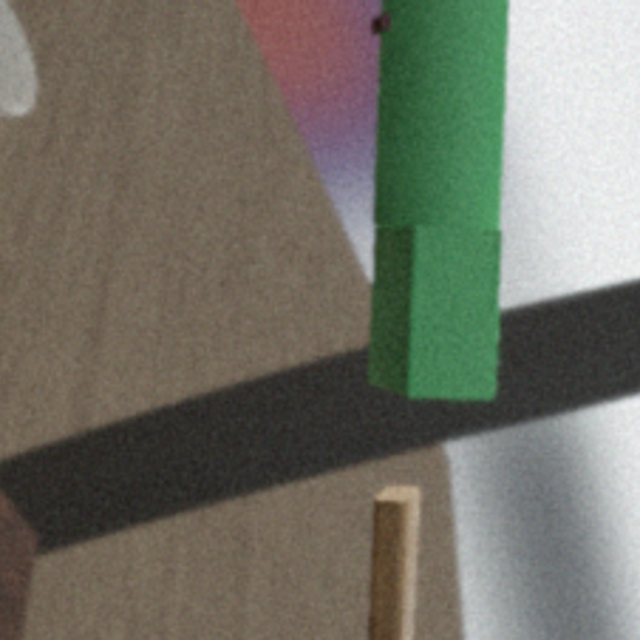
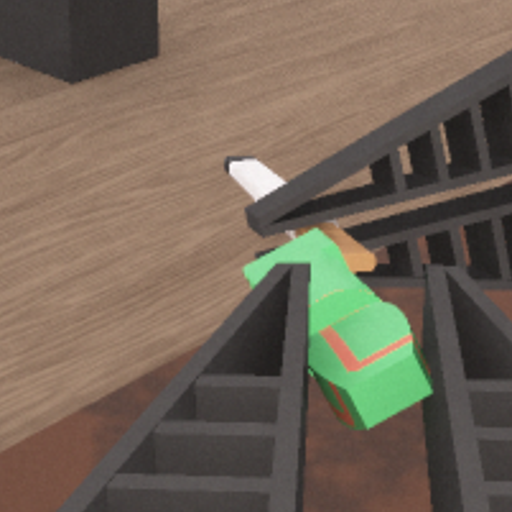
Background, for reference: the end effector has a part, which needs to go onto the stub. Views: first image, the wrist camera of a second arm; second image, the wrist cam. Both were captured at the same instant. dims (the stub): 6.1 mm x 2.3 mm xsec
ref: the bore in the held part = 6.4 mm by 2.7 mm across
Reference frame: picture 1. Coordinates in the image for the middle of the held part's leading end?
(428, 391)
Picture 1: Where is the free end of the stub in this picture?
(397, 493)
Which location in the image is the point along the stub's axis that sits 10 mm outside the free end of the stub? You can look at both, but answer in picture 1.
(404, 342)
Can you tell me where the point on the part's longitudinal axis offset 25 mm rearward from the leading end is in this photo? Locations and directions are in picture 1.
(443, 44)
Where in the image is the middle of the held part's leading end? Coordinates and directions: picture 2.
(291, 270)
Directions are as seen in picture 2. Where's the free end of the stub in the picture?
(351, 263)
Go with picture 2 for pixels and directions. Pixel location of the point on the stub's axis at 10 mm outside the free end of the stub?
(368, 278)
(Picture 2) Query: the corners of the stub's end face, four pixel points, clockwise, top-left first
(327, 254), (375, 253), (375, 271), (327, 273)
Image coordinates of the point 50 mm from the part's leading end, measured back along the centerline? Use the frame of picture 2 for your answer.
(385, 385)
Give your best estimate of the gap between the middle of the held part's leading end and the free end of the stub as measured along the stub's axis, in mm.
6.1 mm
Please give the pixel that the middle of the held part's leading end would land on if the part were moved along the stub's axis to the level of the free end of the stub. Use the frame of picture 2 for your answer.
(284, 261)
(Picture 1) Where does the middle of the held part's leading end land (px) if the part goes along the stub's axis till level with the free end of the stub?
(424, 475)
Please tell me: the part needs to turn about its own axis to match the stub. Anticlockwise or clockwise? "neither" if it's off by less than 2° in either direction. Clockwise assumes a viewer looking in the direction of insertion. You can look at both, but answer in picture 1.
Clockwise
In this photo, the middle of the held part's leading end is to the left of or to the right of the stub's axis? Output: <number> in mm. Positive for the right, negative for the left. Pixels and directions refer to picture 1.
+1.8
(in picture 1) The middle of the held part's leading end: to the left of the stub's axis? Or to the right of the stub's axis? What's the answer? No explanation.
Right
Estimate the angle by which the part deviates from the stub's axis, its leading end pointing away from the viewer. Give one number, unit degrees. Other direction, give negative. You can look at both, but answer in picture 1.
0.0
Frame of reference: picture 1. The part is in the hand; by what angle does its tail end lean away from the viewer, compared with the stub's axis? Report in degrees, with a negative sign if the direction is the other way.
0.0
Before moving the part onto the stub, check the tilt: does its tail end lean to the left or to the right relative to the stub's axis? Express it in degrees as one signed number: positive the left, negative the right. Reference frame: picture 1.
0.0
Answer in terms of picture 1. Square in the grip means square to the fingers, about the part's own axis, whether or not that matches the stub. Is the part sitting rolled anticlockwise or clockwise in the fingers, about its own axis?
Anticlockwise
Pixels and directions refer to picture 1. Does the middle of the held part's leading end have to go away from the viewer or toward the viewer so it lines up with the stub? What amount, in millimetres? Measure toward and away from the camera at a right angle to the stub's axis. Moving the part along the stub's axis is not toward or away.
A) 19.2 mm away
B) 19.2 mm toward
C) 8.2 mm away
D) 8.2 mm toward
D
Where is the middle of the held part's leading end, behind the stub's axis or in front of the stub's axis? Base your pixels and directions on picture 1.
Behind
